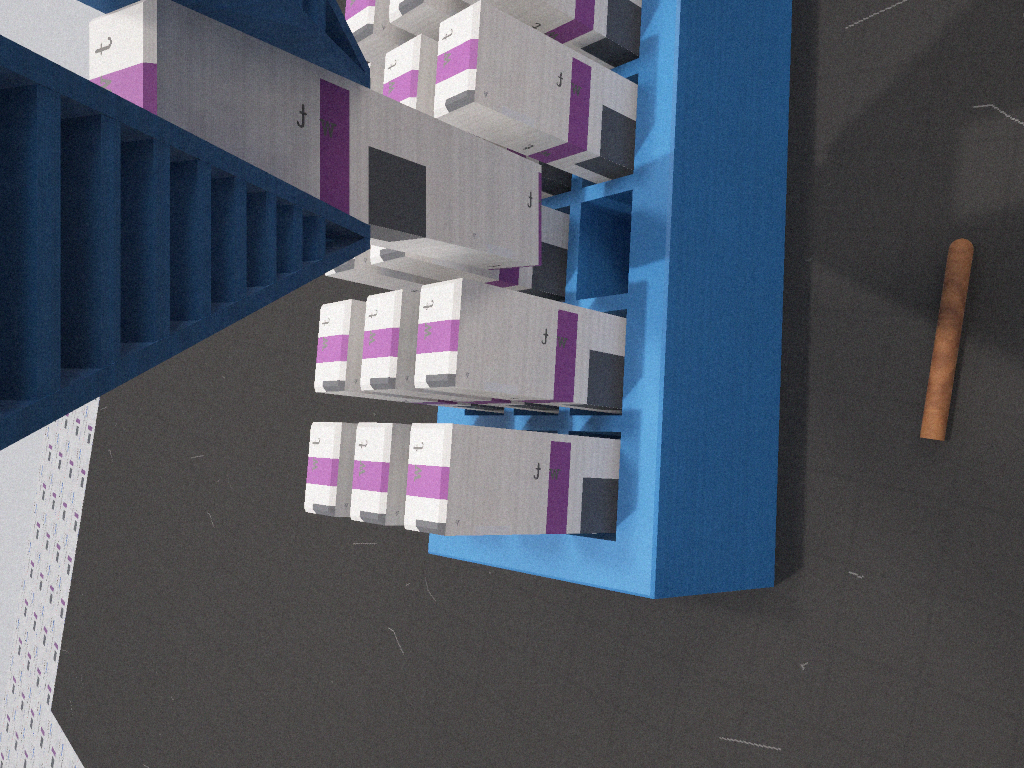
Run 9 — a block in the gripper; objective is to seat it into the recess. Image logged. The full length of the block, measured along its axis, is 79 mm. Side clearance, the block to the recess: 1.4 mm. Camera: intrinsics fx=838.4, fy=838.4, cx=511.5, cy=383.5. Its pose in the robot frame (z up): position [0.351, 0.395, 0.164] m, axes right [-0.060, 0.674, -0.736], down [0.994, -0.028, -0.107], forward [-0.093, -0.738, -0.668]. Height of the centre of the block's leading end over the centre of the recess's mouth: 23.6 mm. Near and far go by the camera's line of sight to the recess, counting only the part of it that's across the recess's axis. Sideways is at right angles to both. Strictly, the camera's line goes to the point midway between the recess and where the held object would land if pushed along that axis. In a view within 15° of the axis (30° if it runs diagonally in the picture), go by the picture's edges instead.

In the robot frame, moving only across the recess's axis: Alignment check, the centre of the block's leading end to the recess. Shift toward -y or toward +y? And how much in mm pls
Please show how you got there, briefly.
Move toward the bottom of the picture ≈ -0.2 mm, along [0.93, -0.37, 0.00]
Move away from the viewer ≈ 0.3 mm, along [-0.37, -0.93, 0.00]
y: -0.2 × -0.37 + 0.3 × -0.93 = -0.2 mm
Answer: -y, 0.2 mm
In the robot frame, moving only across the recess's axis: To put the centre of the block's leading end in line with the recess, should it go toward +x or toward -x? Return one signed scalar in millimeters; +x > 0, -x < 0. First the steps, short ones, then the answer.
Move toward the bottom of the picture ≈ -0.2 mm, along [0.93, -0.37, 0.00]
Move away from the viewer ≈ 0.3 mm, along [-0.37, -0.93, 0.00]
x: -0.2 × 0.93 + 0.3 × -0.37 = -0.3 mm
Answer: -0.3
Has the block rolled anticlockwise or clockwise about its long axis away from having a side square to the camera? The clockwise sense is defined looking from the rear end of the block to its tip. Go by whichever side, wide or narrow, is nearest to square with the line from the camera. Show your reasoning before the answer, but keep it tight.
Across its tip, its midline runs from (518, 263) to (518, 175)
Square to the camera, that would run from (504, 261) to (531, 176)
So it's rolled about 21° anticlockwise
Answer: anticlockwise
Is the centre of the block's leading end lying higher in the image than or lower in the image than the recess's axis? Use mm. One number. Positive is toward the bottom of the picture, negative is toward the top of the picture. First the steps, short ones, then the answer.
Tip at (518, 219), recess at (603, 246)
Gap along the axis ≈ 23.6 mm
Pushed straight in, it lands at (604, 247)
Its miss has a component of 1.1 px toward the bottom of the picture
Scale that way ≈ 5.08 px/mm
Offset = 1.1 / 5.08 = 0.2 mm
Answer: 0.2
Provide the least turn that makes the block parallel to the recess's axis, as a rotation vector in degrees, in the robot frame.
[16, -6, 0]
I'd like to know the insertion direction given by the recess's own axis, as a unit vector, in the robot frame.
[0.00, 0.00, -1.00]
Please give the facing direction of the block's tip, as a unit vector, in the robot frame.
[-0.11, -0.27, -0.96]
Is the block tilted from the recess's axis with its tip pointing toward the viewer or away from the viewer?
away
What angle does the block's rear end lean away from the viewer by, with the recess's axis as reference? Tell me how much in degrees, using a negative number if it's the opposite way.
-17
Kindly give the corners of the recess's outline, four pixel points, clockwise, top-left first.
(581, 202), (632, 189), (627, 293), (575, 300)
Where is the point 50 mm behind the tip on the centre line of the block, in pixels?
(318, 155)
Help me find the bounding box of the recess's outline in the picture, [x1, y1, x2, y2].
[575, 189, 632, 300]
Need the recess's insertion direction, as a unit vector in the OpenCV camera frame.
[0.74, 0.11, 0.67]
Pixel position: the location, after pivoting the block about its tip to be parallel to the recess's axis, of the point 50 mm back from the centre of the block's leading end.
(259, 135)
